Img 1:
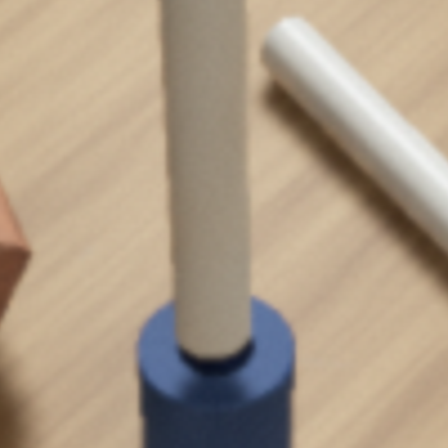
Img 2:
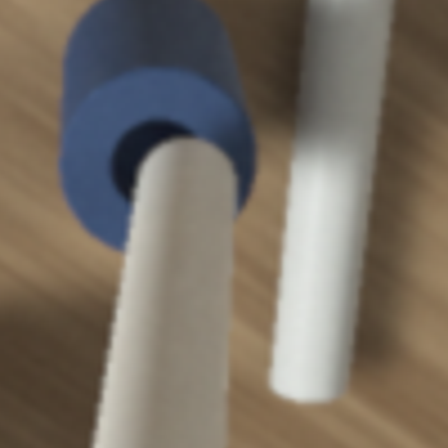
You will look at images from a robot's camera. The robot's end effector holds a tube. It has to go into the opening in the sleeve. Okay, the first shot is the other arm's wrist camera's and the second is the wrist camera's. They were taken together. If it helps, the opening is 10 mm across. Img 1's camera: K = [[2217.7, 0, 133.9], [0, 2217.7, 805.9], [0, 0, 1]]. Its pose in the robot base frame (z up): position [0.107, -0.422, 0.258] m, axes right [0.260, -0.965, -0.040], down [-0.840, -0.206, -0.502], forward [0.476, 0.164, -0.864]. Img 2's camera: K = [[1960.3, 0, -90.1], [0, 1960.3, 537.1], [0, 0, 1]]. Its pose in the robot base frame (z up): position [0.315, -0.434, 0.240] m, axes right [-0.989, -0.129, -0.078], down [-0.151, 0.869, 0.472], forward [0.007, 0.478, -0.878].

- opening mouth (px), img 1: (215, 347)
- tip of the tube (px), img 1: (213, 329)
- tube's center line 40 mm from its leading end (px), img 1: (204, 62)
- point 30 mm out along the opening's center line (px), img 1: (213, 173)
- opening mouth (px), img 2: (158, 165)
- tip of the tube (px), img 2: (186, 185)
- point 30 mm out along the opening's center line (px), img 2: (168, 266)
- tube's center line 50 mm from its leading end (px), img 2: (165, 394)
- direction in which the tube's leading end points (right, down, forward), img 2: [0.16, -0.49, 0.86]
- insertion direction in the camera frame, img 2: [0.08, -0.47, 0.88]
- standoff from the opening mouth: 6.3 mm
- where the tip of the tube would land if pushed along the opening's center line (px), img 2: (184, 166)
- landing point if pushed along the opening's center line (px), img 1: (213, 363)
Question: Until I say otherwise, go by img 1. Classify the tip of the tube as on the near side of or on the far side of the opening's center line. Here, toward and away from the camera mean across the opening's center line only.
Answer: near side
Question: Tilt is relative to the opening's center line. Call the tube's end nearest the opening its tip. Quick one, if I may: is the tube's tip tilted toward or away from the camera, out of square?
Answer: Toward
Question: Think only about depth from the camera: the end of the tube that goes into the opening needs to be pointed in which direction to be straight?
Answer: Away from the camera
